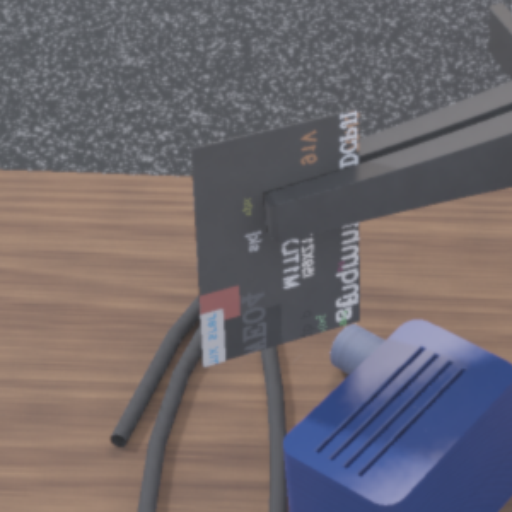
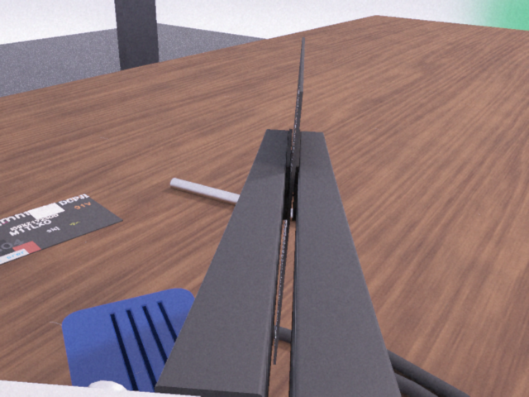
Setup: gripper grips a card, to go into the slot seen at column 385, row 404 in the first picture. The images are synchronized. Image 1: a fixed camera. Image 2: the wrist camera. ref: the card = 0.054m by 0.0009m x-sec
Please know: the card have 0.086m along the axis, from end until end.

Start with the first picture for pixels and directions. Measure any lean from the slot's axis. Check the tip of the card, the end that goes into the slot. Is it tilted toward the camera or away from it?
Toward the camera
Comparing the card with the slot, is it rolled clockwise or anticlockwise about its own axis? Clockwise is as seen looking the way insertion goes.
clockwise
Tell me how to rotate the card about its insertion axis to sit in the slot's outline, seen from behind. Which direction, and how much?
Counterclockwise, 29 degrees
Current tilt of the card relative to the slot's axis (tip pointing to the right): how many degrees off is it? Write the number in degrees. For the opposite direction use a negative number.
-3
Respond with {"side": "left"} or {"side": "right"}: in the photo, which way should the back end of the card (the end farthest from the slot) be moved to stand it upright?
{"side": "left"}
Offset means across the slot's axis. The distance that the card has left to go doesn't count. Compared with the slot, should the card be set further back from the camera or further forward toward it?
Further forward
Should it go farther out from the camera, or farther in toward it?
Farther in toward the camera, 27.1 mm.
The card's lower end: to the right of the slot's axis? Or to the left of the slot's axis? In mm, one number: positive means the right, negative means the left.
-31.7
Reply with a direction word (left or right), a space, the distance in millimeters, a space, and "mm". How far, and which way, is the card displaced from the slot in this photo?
left 31.7 mm
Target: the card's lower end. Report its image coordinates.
[282, 343]
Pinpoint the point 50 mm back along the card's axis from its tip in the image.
[279, 221]
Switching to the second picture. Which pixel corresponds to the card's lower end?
[278, 305]
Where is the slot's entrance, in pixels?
[163, 354]
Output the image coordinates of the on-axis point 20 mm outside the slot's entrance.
[160, 304]
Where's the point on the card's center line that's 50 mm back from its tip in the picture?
[291, 178]
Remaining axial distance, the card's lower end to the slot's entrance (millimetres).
5.7 mm
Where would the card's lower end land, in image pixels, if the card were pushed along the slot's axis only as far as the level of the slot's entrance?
[278, 318]
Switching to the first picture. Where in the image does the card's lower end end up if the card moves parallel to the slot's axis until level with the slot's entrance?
[284, 356]
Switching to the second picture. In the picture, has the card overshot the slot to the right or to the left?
It has overshot to the right.
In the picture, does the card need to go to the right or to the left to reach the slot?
It needs to go to the left.
